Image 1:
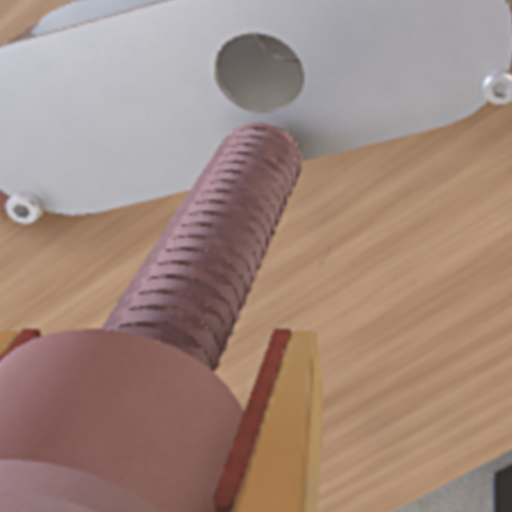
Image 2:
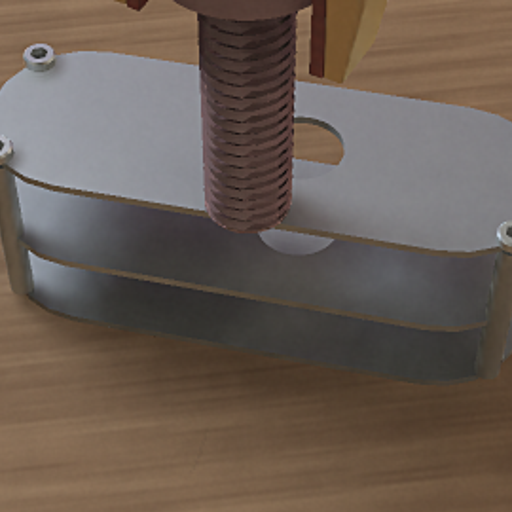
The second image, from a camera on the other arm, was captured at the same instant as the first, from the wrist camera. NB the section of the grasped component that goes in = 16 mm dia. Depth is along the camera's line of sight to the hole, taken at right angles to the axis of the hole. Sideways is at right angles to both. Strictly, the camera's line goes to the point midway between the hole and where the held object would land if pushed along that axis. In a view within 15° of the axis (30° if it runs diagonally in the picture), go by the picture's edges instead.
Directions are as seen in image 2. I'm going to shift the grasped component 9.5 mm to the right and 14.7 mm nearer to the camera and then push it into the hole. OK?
No. That move goes the wrong way. Move the grasped component 9.5 mm to the right and 14.7 mm further from the camera. Then push it straight in.
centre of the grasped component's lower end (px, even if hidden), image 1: (262,156)
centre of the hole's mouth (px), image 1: (259,74)
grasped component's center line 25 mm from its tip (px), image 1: (212,250)
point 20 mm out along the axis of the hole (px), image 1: (217,135)
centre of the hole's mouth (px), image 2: (300,147)
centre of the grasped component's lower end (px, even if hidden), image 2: (248,203)
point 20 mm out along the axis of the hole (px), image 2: (303,63)
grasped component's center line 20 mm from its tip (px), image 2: (247,120)
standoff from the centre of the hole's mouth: 0.2 mm
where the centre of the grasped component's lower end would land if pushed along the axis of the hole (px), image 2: (248,204)
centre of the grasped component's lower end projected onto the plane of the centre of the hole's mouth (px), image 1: (262,155)
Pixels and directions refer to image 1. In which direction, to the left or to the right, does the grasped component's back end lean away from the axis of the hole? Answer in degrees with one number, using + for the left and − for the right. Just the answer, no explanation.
0
